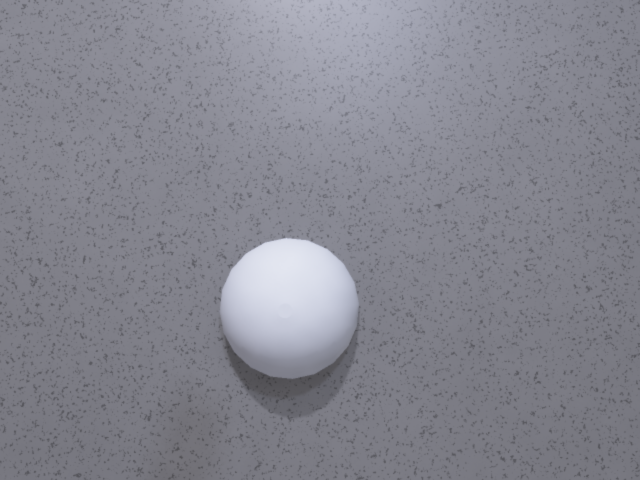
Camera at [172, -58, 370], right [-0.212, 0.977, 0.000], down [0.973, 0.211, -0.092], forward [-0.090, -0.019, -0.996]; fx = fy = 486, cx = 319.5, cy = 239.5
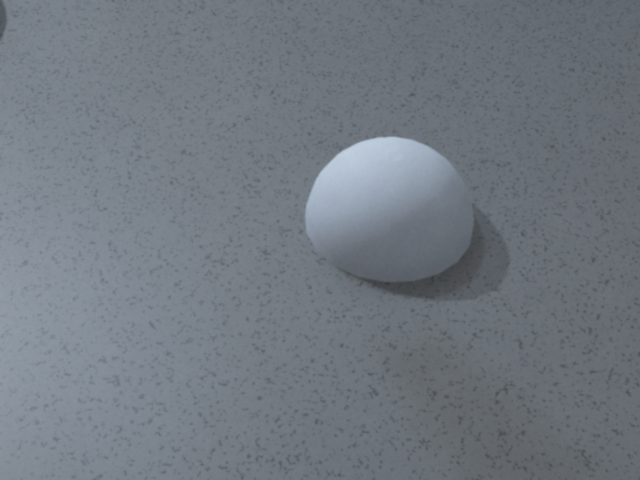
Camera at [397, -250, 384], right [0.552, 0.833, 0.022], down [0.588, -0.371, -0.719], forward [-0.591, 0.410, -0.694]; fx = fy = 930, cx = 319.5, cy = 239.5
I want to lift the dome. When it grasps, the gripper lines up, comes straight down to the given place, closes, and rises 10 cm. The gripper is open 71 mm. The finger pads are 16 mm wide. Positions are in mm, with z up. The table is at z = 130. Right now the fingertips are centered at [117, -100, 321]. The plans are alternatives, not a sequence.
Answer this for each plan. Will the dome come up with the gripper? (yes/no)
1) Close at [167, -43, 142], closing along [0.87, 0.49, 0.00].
no
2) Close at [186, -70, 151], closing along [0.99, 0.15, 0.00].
no
